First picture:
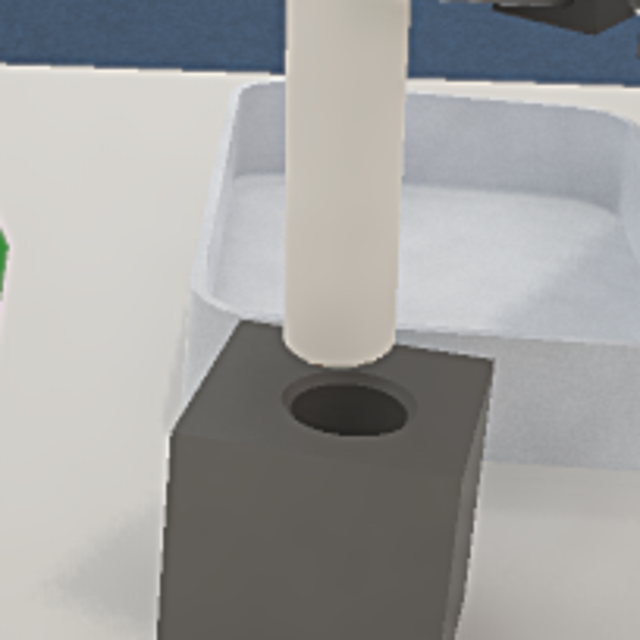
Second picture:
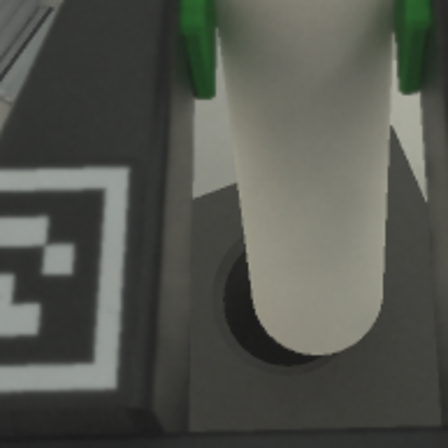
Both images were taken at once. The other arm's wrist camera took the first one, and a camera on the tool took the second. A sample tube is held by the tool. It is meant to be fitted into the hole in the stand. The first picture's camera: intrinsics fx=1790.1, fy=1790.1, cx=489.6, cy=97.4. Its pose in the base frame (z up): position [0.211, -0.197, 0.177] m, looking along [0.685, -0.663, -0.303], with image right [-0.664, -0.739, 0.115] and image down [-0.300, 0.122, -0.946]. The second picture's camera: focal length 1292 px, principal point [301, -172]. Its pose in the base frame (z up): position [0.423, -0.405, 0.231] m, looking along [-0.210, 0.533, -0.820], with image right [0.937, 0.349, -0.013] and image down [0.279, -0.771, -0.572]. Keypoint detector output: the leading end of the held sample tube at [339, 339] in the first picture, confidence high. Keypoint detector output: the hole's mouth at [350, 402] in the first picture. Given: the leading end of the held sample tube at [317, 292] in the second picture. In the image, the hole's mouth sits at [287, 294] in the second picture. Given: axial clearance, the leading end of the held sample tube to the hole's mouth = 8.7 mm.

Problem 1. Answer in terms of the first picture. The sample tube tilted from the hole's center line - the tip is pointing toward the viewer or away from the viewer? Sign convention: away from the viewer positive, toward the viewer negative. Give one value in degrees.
8

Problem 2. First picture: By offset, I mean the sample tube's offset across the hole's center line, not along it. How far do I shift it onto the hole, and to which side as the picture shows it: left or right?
2.6 mm to the right

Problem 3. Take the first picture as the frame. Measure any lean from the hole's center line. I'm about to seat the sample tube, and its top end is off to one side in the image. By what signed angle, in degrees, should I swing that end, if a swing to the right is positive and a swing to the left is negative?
3°

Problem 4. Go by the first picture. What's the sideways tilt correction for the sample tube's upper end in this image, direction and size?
Right, 3°

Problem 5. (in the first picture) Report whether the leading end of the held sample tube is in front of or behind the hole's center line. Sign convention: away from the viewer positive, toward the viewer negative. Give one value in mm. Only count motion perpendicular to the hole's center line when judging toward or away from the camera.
3.8
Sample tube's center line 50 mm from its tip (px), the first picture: [347, 46]
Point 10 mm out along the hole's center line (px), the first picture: [356, 344]
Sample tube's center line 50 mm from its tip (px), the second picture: [309, 90]
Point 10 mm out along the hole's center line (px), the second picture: [286, 274]
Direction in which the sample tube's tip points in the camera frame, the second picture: [0.03, 0.69, 0.73]
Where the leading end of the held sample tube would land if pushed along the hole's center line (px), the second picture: [317, 309]
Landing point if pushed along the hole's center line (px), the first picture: [334, 389]

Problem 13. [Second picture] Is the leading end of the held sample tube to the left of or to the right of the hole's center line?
Right

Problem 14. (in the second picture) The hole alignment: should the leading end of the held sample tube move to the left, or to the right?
Left
